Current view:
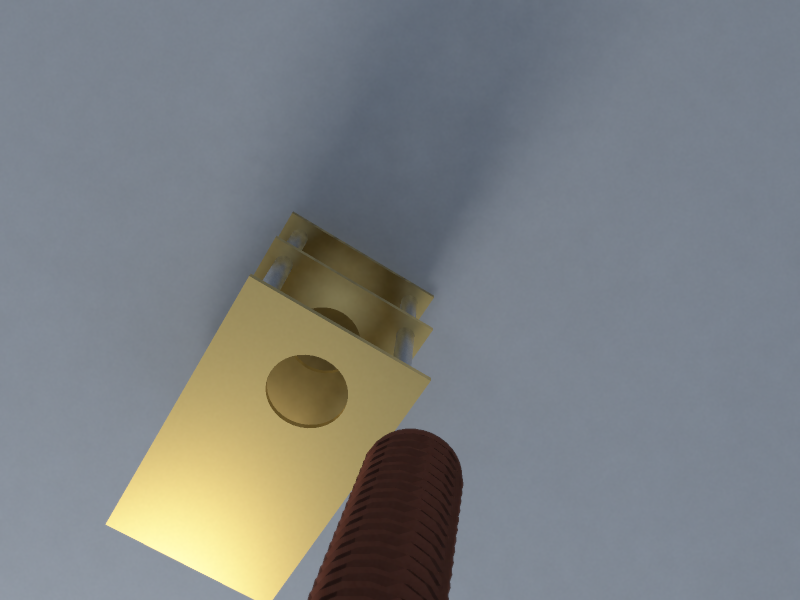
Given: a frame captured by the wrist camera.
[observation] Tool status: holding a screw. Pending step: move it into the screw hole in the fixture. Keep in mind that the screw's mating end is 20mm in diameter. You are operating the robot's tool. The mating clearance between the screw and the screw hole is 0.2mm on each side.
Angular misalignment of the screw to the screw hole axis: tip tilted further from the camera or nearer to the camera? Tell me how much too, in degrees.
further, 6°

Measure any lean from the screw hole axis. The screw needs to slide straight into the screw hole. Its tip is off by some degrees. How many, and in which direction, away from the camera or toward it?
6 degrees, away from the camera.

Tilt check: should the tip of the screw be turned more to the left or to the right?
left

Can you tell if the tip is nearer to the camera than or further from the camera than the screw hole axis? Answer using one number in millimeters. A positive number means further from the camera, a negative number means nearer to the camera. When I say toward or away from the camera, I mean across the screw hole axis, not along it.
-9.1

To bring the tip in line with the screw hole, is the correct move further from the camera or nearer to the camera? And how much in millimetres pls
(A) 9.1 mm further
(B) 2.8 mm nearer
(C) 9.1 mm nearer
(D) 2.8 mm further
A

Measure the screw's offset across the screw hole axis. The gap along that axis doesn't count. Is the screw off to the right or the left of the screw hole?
It's off to the right.

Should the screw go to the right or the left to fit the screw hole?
It should go to the left.
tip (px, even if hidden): (413, 472)
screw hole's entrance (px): (306, 392)
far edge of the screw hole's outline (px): (300, 427)
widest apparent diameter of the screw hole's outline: 83 px
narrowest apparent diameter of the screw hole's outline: 72 px
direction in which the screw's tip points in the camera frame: [0.14, -0.25, 0.96]
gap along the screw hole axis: 37.8 mm
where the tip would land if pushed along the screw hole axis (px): (419, 381)
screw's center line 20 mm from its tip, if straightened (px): (408, 540)
